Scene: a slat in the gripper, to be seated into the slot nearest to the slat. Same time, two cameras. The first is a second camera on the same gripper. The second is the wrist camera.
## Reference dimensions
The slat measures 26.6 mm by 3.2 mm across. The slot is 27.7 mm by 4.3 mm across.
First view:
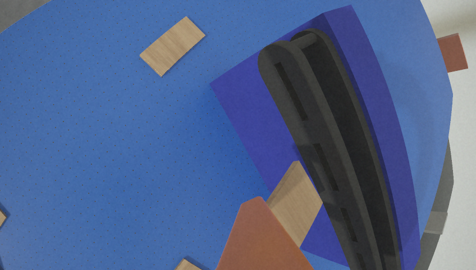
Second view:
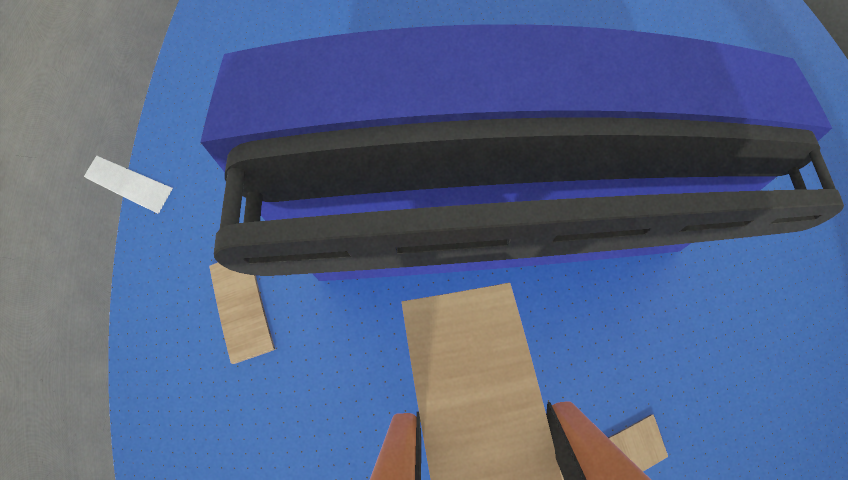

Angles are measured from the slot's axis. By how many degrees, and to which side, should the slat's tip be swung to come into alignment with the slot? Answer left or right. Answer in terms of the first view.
11 degrees, right
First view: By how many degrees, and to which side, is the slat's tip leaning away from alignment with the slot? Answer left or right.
11 degrees, left
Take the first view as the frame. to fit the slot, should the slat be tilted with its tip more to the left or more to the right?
right
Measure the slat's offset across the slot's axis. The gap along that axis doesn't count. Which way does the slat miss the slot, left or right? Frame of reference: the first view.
left
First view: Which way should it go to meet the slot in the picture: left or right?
Right
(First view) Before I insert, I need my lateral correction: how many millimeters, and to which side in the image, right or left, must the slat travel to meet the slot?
2 mm, right
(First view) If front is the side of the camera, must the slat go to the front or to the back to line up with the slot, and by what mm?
To the front, 2 mm.
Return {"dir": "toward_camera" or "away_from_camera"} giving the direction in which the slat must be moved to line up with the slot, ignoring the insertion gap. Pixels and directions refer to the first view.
{"dir": "toward_camera"}
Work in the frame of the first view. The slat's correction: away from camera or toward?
Toward the camera.
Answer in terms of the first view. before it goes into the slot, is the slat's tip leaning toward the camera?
no
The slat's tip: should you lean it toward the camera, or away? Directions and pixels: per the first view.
toward
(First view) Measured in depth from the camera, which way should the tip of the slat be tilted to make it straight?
Toward the camera
